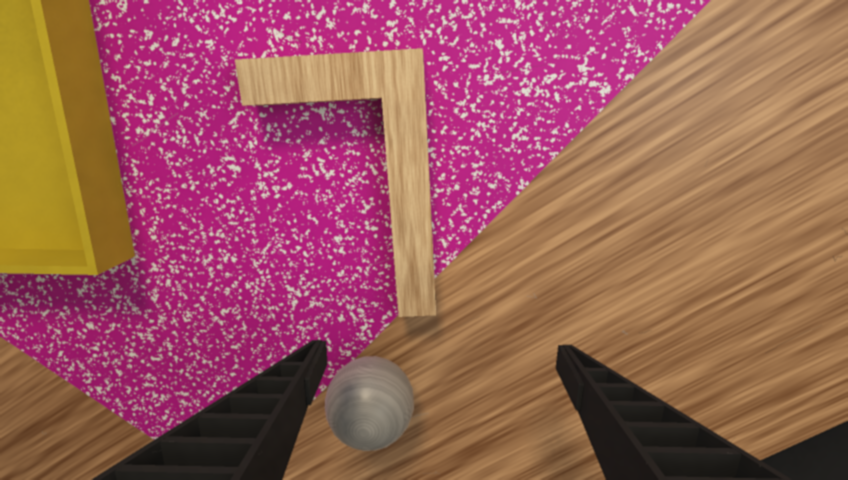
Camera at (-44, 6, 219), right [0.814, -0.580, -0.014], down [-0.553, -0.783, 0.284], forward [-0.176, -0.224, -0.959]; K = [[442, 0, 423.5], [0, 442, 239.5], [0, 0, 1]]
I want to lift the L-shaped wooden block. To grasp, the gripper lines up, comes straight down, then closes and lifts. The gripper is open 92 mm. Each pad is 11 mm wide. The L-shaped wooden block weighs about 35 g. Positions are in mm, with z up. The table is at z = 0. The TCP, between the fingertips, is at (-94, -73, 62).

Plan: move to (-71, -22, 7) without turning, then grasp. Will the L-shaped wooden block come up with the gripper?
Yes
